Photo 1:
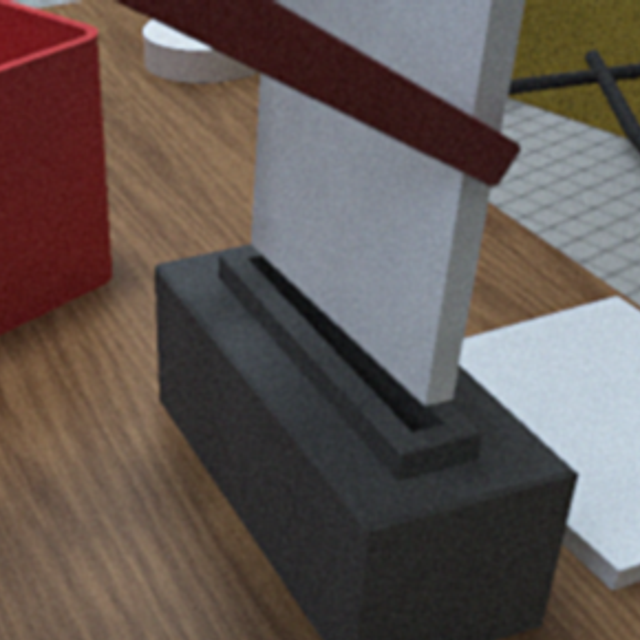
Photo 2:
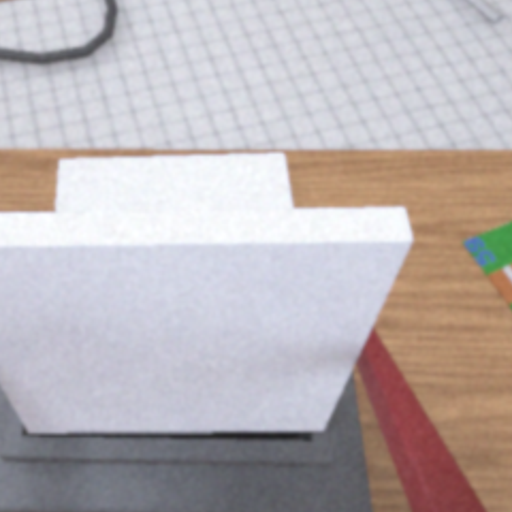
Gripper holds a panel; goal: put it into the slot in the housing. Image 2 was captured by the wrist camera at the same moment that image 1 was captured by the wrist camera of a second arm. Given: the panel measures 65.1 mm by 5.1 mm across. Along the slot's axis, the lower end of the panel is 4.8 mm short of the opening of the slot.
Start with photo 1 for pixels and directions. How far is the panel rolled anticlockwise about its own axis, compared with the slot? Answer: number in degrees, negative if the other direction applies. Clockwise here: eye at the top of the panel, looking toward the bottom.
0.9
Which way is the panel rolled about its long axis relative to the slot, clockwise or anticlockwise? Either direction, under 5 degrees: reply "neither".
neither
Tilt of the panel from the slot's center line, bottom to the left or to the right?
left
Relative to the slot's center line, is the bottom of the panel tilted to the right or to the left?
left
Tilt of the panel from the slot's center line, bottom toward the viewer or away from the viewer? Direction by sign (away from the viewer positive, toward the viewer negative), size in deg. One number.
-2.7
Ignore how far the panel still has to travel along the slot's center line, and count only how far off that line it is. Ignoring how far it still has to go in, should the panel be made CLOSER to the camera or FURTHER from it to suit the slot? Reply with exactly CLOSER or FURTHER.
FURTHER
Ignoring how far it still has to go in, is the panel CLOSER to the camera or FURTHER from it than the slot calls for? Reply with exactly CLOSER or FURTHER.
CLOSER
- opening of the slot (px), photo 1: [335, 332]
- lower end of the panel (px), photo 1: [340, 314]
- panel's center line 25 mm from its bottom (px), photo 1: [355, 178]
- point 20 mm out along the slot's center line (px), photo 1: [342, 230]
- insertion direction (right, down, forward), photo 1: [0.05, 0.76, 0.64]
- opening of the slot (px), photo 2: [166, 424]
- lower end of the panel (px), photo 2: [175, 420]
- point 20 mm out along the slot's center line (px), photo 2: [166, 398]
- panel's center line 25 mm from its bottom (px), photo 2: [172, 379]
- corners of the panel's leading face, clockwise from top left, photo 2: [32, 409], [320, 407], [323, 430], [29, 433]
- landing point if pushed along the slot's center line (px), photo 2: [175, 425]
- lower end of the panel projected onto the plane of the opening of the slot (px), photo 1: [338, 337]
